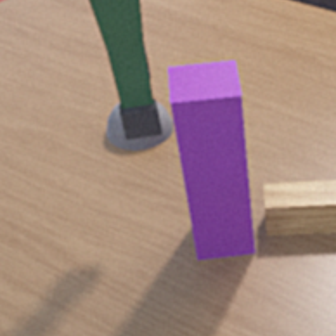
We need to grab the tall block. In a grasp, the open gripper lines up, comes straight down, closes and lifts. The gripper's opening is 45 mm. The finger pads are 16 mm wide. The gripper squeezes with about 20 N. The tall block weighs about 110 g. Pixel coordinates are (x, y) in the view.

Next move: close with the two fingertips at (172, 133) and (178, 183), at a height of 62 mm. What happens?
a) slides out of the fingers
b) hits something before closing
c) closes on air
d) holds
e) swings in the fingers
d
